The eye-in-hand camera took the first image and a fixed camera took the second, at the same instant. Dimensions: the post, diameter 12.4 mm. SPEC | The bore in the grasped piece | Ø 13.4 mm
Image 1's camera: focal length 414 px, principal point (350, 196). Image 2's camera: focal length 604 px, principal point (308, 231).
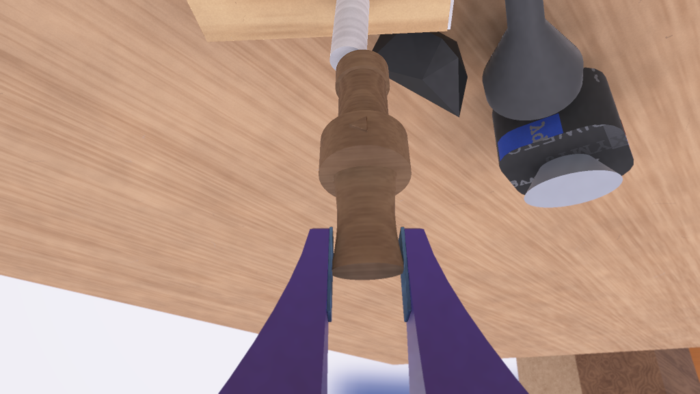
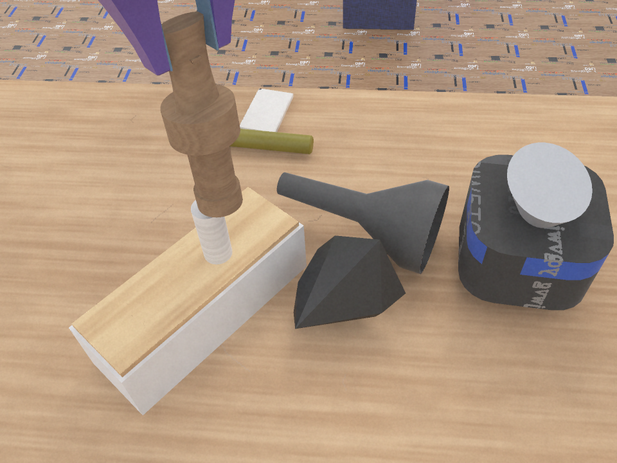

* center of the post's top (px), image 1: (347, 61)
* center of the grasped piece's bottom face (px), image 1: (362, 71)
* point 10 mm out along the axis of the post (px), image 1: (346, 83)
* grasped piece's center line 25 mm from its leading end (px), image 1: (363, 123)
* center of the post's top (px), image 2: (206, 207)
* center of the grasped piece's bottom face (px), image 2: (220, 202)
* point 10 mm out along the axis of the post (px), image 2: (201, 190)
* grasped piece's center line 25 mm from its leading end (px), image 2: (208, 151)
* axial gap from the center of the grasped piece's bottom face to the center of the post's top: 1.5 mm
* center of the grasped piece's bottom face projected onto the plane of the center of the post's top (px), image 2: (220, 205)
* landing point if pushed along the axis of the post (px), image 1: (362, 68)
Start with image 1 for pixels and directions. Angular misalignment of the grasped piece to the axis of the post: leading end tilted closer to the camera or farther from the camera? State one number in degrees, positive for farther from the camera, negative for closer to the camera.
7
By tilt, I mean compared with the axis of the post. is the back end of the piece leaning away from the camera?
no
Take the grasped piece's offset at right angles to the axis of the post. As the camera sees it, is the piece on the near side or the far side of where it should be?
the far side
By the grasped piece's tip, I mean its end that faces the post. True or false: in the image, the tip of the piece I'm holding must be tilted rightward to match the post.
True
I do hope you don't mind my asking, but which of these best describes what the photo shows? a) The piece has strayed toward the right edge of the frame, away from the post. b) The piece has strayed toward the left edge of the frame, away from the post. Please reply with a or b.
a
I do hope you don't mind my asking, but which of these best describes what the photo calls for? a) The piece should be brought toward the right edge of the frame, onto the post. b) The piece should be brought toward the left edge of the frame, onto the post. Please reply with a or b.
b
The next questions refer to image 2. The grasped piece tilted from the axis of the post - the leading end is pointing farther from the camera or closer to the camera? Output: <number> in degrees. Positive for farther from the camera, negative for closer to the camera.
-7
